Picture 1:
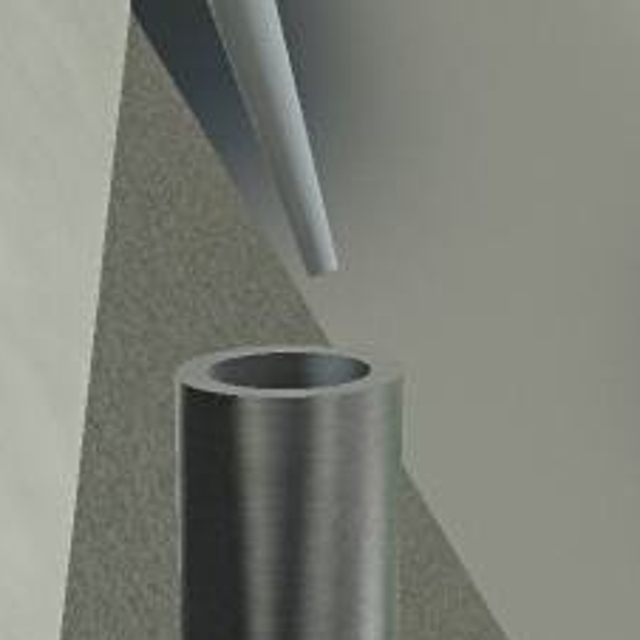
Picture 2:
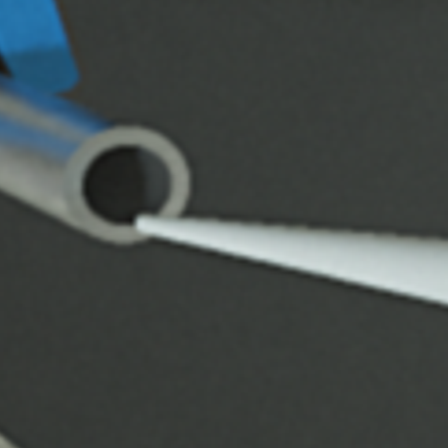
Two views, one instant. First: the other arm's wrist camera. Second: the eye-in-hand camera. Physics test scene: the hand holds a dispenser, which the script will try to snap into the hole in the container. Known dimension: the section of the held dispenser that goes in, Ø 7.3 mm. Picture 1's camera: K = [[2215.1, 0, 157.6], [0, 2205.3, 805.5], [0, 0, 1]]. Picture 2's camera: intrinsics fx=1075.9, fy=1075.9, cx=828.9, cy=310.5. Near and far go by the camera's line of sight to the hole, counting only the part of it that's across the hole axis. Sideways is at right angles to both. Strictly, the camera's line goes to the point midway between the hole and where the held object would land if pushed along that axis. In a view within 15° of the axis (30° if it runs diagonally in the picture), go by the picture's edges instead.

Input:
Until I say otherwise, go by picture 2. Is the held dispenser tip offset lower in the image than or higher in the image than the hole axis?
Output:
lower

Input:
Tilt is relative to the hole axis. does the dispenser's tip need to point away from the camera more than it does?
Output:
yes

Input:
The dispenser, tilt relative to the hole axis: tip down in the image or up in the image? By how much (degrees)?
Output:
12° down

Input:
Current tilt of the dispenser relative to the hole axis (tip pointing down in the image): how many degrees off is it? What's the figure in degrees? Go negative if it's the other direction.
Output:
12
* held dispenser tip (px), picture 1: (323, 271)
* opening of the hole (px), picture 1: (288, 370)
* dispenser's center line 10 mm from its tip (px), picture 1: (259, 59)
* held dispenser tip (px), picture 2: (143, 223)
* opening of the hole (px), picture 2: (128, 185)
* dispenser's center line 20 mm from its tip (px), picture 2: (327, 252)
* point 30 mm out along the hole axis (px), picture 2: (319, 269)
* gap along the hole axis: 4.2 mm
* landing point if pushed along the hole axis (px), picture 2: (120, 212)
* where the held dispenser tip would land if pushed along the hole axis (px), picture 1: (322, 360)
